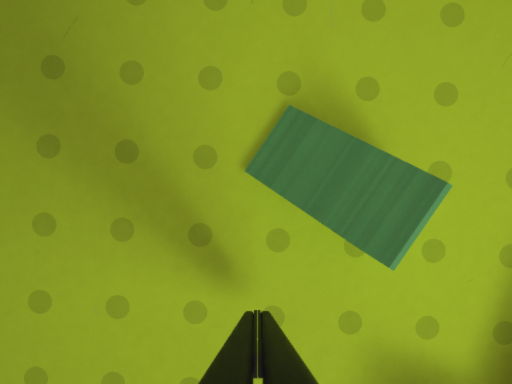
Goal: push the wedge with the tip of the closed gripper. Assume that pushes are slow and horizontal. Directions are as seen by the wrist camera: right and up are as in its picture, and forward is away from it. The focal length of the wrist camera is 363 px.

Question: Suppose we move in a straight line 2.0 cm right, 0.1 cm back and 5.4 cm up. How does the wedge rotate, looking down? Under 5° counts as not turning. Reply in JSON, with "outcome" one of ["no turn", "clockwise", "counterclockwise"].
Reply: {"outcome": "clockwise"}
